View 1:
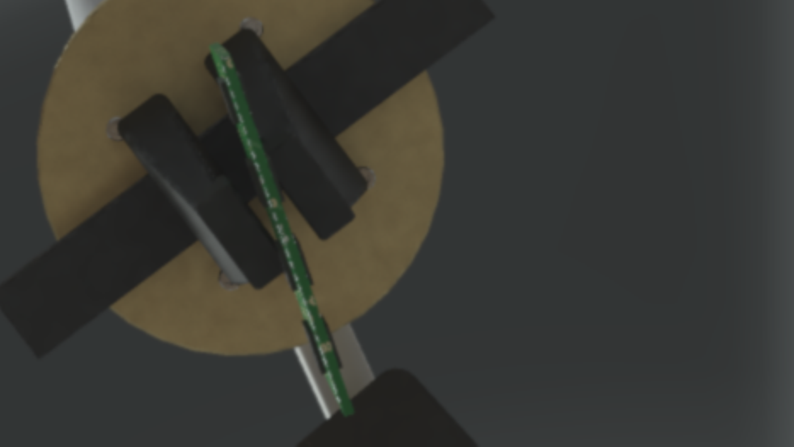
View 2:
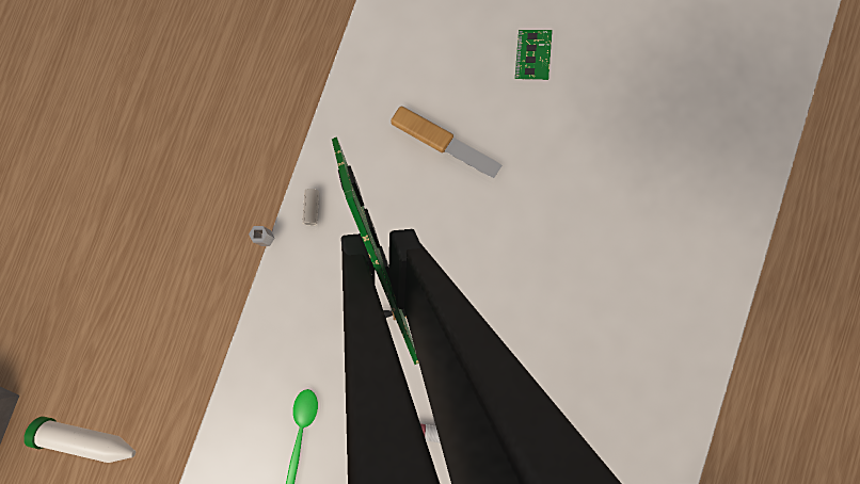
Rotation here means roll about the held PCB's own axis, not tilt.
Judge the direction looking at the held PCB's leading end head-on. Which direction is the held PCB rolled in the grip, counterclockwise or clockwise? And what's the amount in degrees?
17.8 degrees clockwise
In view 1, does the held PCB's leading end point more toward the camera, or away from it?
Toward
